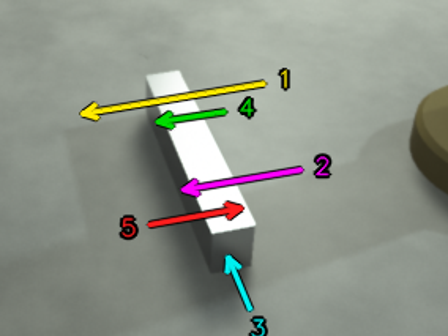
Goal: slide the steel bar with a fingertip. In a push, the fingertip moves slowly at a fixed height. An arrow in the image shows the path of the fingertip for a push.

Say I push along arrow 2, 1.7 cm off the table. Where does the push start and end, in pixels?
From (300, 169) to (184, 189)

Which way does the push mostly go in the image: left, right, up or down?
left

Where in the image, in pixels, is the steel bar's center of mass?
(192, 160)

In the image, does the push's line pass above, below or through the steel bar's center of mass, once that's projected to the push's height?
Below it

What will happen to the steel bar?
It slides, and turns clockwise by about 25° (seen from above).
